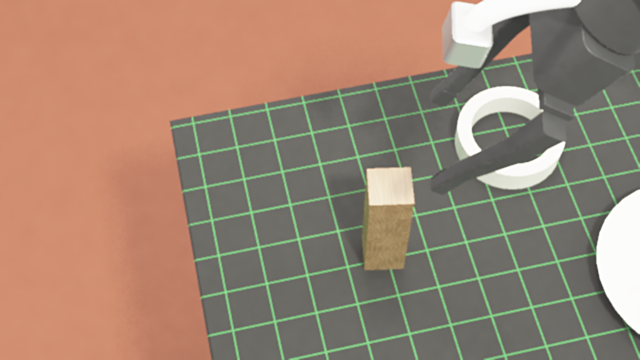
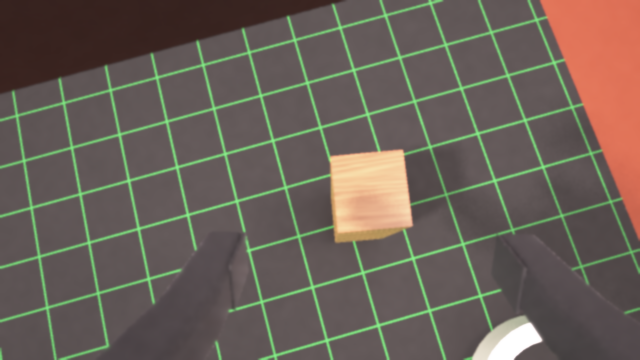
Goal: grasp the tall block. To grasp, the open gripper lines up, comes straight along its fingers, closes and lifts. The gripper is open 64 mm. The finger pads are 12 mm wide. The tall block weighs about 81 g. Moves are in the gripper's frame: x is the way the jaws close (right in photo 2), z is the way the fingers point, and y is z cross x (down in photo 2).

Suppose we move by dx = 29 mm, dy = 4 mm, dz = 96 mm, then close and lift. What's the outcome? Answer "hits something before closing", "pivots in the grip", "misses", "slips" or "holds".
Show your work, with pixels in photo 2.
Open fingertips: [345, 159] and [482, 160]
Their height above the table: 110 mm
Way in: a finger hits the tall block at [332, 178].
Answer: hits something before closing

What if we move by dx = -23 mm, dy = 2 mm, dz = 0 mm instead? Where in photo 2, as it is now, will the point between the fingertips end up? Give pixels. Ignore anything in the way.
[282, 258]

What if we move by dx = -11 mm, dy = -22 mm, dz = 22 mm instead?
[328, 148]

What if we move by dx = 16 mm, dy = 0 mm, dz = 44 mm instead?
[404, 192]

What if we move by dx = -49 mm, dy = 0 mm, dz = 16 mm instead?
[200, 224]

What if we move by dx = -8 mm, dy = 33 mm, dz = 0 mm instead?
[338, 354]

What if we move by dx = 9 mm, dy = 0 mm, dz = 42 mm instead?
[385, 194]

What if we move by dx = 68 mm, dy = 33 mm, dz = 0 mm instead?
[607, 358]

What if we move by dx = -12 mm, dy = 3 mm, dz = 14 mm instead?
[324, 236]
